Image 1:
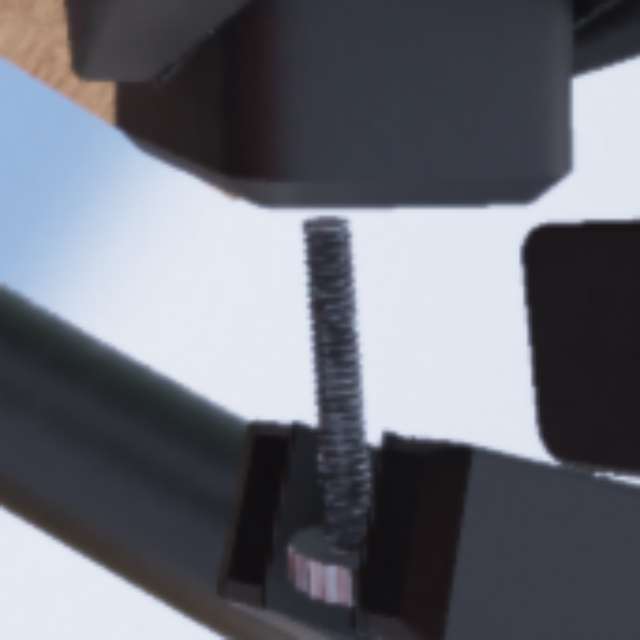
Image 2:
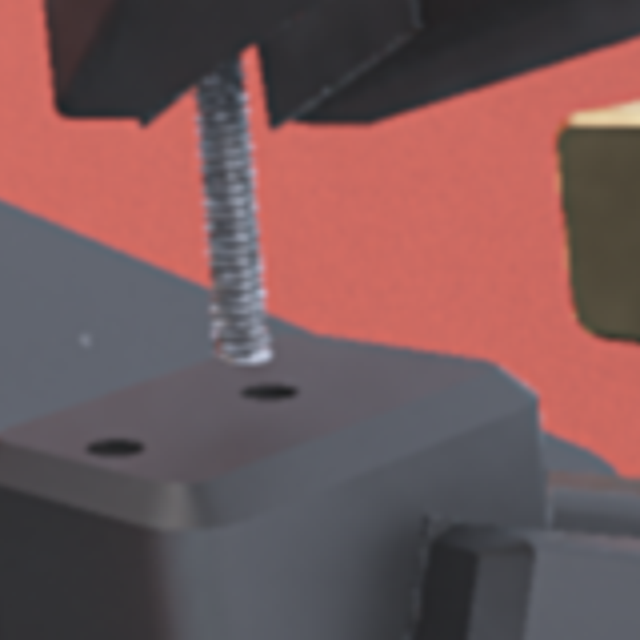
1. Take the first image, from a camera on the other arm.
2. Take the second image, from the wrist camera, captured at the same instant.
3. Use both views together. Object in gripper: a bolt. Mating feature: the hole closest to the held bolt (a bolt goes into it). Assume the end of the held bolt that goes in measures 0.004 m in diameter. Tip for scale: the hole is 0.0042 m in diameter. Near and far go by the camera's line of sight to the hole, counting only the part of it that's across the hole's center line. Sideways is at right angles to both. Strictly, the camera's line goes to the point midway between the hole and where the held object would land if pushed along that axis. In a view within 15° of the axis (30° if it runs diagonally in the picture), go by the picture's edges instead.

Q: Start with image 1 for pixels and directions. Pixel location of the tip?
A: (325, 220)
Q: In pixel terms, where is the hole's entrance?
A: (324, 177)
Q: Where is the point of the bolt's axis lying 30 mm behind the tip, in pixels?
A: (351, 567)
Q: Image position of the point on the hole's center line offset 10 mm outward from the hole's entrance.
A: (326, 300)
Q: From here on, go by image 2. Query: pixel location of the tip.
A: (242, 356)
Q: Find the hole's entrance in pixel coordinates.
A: (269, 392)
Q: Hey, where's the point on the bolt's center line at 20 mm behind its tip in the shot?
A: (221, 101)
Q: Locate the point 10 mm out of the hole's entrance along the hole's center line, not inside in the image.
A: (255, 267)
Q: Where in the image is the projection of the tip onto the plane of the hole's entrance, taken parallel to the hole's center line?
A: (248, 410)
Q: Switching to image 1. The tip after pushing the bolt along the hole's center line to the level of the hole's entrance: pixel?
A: (325, 169)
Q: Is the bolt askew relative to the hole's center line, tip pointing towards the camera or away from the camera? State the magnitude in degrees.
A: towards, 3°
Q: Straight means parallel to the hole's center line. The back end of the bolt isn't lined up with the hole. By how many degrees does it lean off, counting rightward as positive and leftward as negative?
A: +3°
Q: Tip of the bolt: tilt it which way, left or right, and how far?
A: 3° to the right
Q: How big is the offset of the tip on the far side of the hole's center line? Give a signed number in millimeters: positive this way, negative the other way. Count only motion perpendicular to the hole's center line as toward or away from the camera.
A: 4.9
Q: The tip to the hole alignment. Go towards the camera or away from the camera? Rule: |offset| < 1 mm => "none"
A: towards
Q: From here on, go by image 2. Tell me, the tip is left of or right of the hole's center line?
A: left
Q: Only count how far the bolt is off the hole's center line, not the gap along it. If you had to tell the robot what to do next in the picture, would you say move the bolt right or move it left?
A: I'd say move it right.
